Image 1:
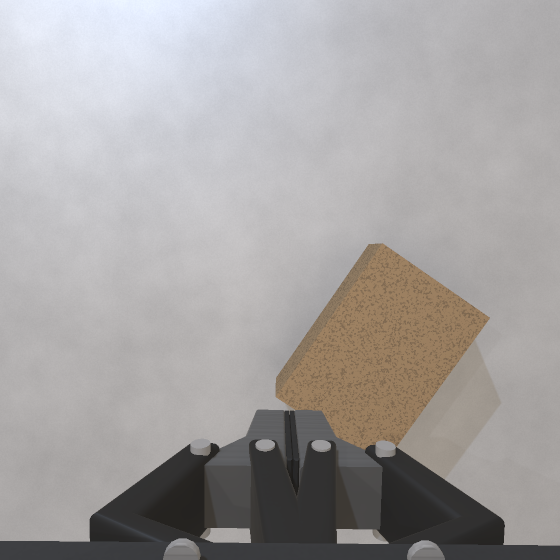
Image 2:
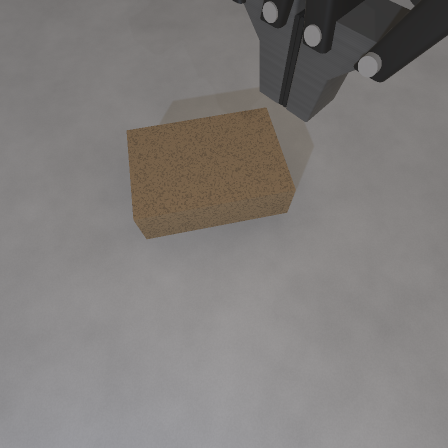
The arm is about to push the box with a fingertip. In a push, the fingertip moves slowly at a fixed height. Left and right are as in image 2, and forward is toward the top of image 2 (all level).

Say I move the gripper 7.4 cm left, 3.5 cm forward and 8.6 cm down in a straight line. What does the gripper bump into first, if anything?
The box
